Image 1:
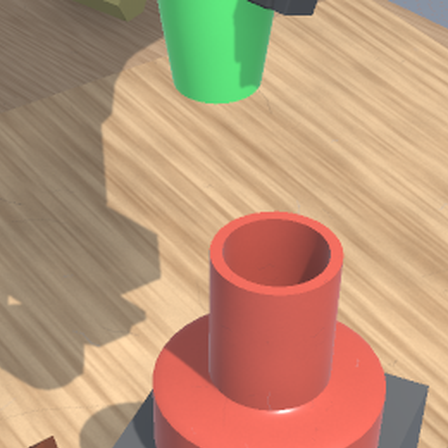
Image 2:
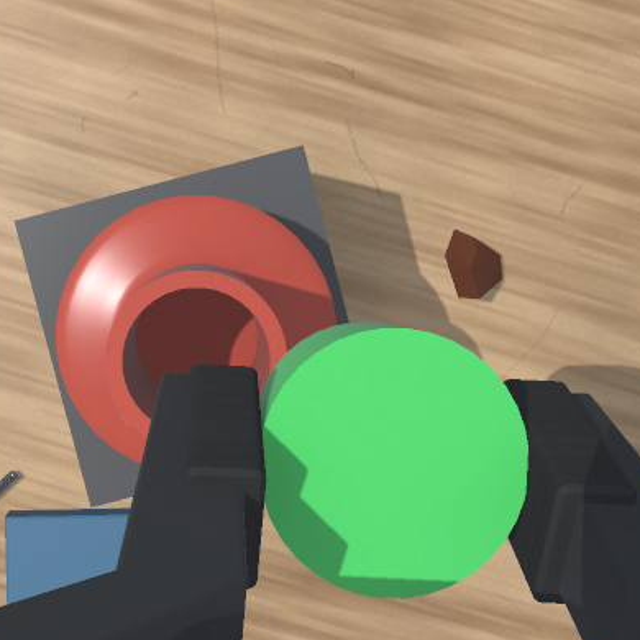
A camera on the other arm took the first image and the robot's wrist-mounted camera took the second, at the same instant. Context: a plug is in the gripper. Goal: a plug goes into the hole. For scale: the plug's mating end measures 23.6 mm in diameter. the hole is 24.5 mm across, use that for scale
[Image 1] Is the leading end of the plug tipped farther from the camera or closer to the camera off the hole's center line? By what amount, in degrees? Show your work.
If it were straight, the plug would be seen about 59° from end-on
It's seen about 58° from end-on
Its back end leans 59 - 58 = 1° closer to the camera, so its leading end points farther from the camera
Final answer: Farther, 1°
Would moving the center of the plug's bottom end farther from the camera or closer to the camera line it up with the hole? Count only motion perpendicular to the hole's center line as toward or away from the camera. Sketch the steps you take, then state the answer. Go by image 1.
Leading end at (217, 78), hole at (276, 251)
Gap along the axis ≈ 35.9 mm
Pushed straight in, it lands at (215, 219)
Its miss has a component of 30.8 px farther from the camera
Scale that way ≈ 2.7 px/mm
Offset = 30.8 / 2.7 = 11.4 mm
Final answer: Closer
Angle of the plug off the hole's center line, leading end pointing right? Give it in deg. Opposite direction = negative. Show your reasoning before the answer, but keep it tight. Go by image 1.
Leading end at (217, 78)
10 mm back along its center line: (217, 35)
If it were straight, that would be at (218, 34)
The difference has a component of 0.8 px left
At about 4.89 px/mm, that's 0.8 / 4.89 = 0.2 mm
Its back end leans asin(0.2 / 10) = 1° that way, so its leading end points right
Final answer: 1
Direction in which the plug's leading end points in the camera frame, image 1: [0.01, 0.65, 0.76]
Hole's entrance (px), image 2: (196, 361)
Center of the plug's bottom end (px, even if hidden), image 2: (338, 404)
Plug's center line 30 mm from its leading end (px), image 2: (384, 453)
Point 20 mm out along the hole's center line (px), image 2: (196, 380)
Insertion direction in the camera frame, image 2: [-0.01, -0.03, 1.00]
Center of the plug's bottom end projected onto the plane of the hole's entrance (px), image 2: (306, 366)
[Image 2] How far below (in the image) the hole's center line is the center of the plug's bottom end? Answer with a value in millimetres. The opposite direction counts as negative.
0.8
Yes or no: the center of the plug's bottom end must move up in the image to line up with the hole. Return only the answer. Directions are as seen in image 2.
Yes
